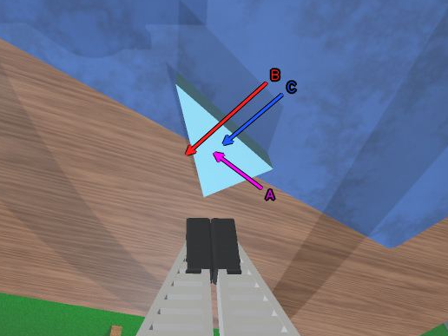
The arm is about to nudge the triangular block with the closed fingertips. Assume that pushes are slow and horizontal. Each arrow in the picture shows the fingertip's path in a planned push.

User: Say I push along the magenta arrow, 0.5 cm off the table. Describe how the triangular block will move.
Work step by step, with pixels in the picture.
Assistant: The push goes from (260, 187) to (215, 153).
In the picture, it goes mostly left.
The center of mass is at (218, 147). Projected to the push's height, it's at (218, 142).
The push's line passes below the center of mass.
Pushing left, below the center of mass, turns it clockwise.
Answer: It slides, and turns clockwise by about 25° (seen from above).
